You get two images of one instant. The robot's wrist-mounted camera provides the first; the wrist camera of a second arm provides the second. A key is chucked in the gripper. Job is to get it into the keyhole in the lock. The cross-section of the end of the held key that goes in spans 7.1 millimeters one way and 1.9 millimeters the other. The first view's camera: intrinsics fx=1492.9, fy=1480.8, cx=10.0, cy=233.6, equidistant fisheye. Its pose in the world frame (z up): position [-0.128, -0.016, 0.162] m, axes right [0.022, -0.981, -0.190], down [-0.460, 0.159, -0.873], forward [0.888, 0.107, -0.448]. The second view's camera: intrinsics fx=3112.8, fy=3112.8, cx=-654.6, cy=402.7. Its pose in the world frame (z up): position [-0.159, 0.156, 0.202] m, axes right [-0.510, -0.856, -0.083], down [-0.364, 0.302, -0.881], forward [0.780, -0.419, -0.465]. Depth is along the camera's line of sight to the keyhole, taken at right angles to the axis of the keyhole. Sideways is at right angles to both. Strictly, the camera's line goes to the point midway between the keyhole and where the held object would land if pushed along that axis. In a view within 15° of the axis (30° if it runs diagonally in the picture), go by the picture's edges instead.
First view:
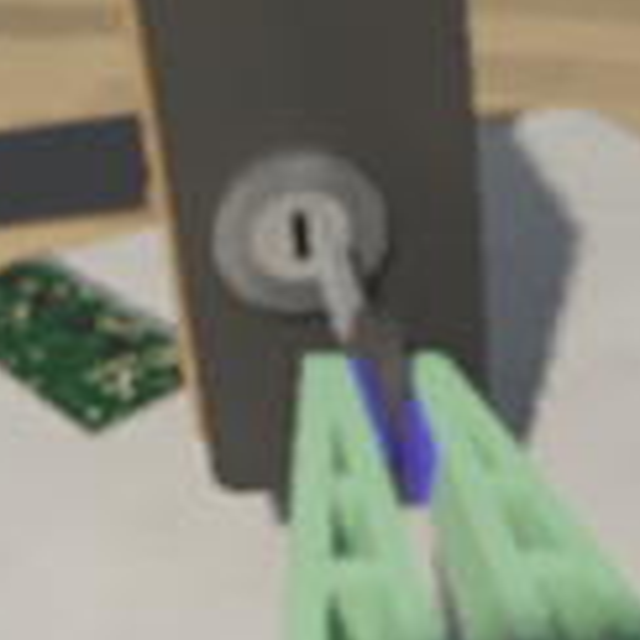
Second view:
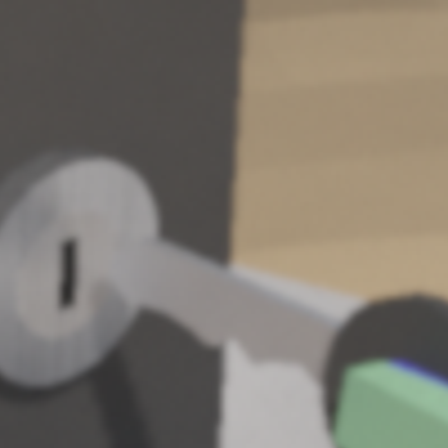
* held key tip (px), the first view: (319, 234)
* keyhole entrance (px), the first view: (300, 236)
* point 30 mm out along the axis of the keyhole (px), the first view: (339, 357)
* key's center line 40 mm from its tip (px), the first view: (379, 409)
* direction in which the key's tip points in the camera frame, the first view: [0.02, -0.46, 0.89]
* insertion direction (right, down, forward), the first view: [0.02, -0.46, 0.89]
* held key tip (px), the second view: (117, 262)
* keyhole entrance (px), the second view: (68, 273)
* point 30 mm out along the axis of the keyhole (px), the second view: (302, 385)
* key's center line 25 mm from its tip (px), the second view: (315, 354)
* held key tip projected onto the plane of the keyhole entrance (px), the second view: (84, 247)
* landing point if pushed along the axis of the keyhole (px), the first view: (313, 219)

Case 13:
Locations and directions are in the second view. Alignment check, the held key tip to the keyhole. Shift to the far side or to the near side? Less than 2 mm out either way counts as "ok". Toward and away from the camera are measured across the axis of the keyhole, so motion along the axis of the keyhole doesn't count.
ok

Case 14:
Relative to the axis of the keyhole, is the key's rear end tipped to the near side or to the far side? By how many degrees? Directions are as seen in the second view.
0 deg

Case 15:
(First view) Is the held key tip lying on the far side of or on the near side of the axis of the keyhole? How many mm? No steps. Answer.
near side, 1.8 mm

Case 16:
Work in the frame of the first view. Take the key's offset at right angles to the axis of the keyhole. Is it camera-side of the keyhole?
Yes.
